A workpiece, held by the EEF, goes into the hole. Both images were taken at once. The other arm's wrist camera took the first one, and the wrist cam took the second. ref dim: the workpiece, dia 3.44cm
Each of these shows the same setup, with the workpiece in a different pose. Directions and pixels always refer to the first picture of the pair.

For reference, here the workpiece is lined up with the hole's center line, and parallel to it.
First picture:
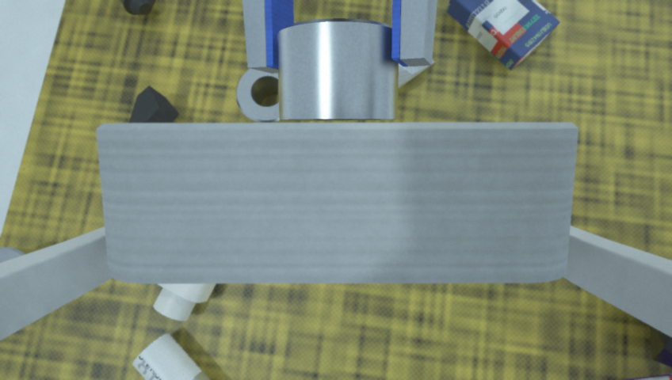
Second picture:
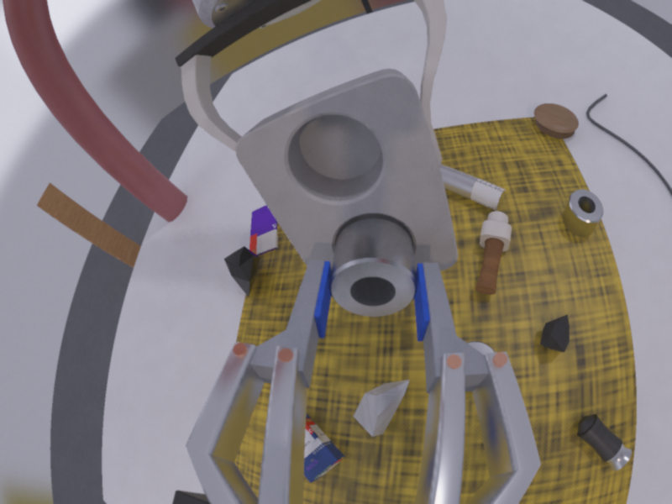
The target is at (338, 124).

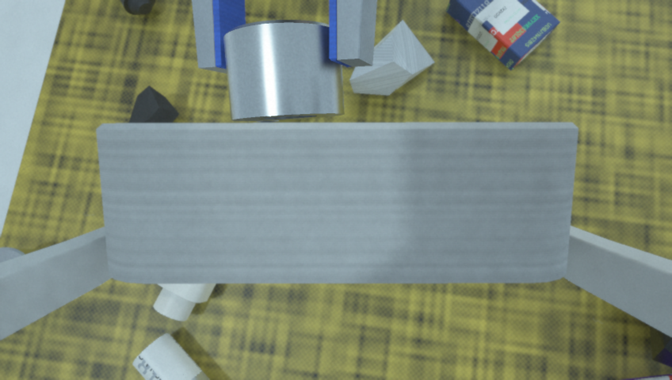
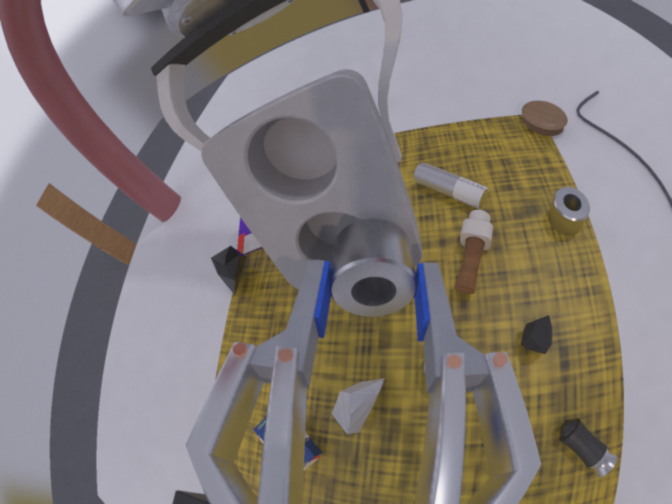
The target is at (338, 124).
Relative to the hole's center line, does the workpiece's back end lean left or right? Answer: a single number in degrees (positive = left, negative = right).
3
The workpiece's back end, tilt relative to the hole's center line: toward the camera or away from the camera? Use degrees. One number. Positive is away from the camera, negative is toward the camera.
1
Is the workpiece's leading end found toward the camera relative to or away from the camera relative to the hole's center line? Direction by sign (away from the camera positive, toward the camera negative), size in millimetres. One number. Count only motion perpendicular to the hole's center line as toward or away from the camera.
6.2
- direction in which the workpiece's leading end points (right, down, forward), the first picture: [0.06, 0.99, 0.13]
